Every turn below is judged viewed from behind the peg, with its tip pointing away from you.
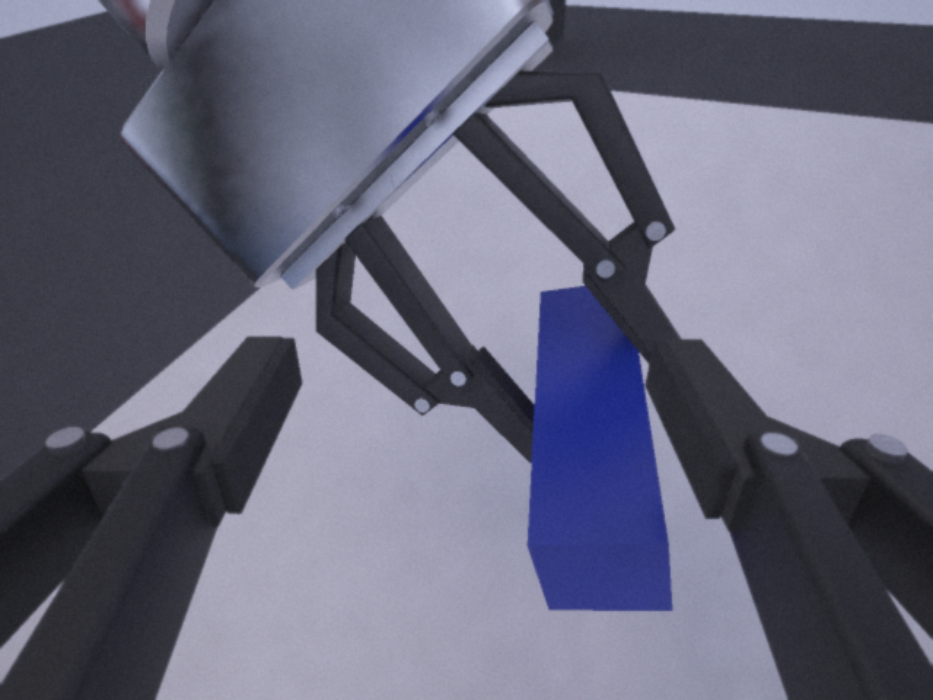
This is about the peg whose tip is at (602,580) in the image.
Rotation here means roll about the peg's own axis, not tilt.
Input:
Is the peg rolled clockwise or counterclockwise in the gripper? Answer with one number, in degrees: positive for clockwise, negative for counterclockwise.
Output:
-29
